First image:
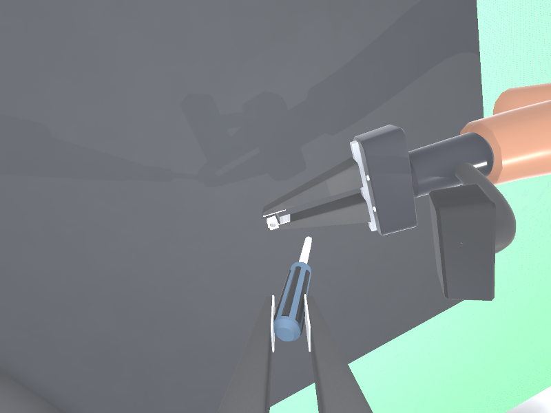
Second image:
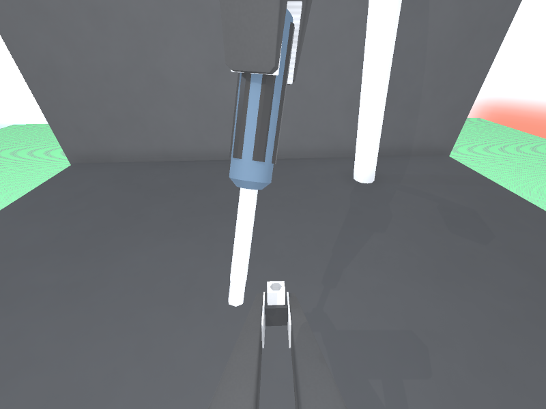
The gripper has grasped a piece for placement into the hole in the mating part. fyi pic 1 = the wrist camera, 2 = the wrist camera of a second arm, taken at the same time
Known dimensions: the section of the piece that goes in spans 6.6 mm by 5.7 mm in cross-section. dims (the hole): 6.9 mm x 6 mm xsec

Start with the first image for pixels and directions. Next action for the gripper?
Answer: Swing the piece's back end 15 degrees right and 6 degrees farther from the camera, pivoting on its tip. Turn it 19 degrees counterclockwise, as seen from its back end. Move the piece 32.9 mm left and 10.3 mm closer to the camera. Then slide it straight in.
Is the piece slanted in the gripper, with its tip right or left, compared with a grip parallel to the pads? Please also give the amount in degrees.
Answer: 13 degrees right
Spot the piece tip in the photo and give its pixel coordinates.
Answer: (308, 239)
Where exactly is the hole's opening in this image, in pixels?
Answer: (272, 224)
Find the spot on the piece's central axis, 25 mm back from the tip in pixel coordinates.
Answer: (305, 253)
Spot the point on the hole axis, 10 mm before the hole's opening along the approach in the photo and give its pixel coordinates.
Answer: (272, 229)
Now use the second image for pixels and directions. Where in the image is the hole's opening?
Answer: (275, 286)
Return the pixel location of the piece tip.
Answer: (235, 302)
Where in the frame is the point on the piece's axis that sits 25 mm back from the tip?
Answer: (242, 244)
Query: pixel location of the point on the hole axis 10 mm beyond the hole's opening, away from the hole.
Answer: (275, 272)
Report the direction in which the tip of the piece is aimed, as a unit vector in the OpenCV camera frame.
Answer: [-0.14, 0.98, 0.16]
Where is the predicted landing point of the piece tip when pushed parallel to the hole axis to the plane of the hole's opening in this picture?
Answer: (238, 336)
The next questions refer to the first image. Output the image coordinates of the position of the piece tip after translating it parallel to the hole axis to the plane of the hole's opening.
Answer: (305, 228)
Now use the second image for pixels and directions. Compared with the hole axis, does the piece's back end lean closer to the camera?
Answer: No
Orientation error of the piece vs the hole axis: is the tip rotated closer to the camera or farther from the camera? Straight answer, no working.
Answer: Closer
